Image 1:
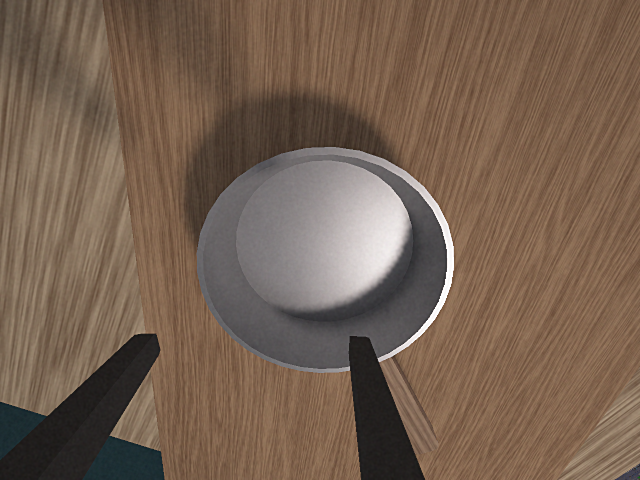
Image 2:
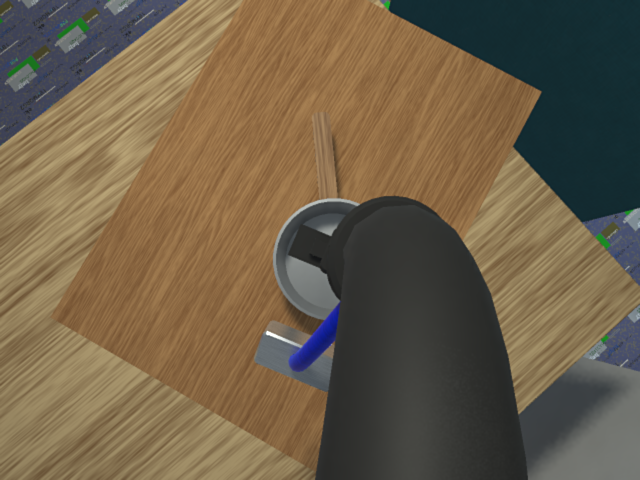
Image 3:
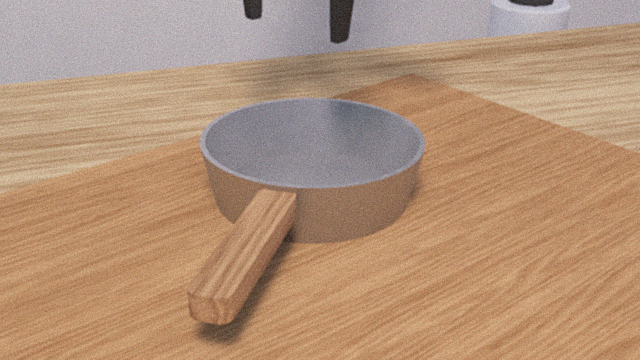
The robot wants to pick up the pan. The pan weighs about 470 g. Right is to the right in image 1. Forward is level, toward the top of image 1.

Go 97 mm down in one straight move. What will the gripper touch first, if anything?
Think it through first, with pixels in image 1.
Path of the gripper's tip: (253, 343) to (284, 237)
Height above the table: 104 mm to 7 mm
After 64 mm, a finger hits the pan at (204, 254).
Answer: The pan
